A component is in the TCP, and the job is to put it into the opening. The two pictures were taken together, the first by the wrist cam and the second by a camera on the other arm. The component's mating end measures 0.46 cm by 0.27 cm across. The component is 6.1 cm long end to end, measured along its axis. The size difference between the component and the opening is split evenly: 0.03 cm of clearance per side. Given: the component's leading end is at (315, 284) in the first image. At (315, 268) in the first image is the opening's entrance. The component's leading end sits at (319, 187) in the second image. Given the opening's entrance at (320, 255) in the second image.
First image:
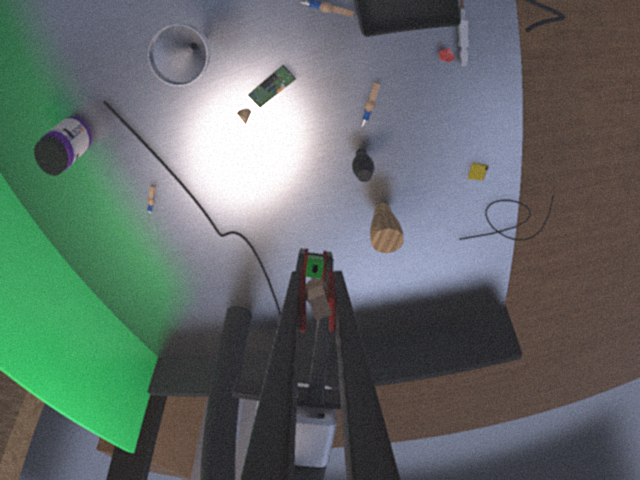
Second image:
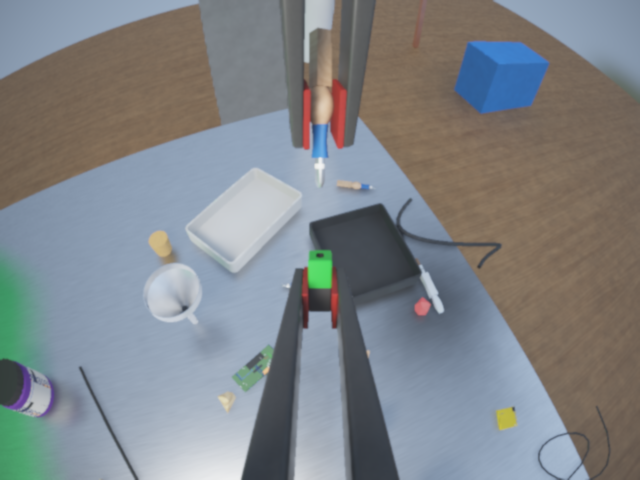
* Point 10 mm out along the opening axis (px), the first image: (315, 272)
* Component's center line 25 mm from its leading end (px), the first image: (316, 291)
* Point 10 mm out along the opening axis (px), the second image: (320, 232)
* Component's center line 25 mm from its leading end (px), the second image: (319, 121)
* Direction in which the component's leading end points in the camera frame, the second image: [0.00, 0.97, 0.25]
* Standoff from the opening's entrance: 28.8 mm
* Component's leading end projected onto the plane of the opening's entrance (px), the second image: (319, 257)
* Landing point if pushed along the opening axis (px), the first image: (314, 272)

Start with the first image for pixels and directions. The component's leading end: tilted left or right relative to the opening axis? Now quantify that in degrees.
1 deg left

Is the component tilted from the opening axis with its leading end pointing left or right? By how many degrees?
1 deg left

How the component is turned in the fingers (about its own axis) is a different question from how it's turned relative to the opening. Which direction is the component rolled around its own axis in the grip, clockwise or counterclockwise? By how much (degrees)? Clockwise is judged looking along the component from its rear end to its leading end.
Hard to tell from this view: probably between 7 deg clockwise and 24 deg counterclockwise. I'd look again from closer, or from another side.

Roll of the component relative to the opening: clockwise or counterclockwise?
Counterclockwise

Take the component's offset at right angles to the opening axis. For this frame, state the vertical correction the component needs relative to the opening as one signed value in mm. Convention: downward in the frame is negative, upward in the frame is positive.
+1.8 mm

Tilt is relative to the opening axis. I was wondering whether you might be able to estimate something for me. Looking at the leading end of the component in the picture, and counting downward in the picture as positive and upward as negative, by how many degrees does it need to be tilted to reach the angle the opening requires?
-7°

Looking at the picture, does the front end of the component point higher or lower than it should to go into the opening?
lower

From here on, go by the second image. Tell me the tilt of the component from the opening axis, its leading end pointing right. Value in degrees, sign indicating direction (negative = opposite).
0
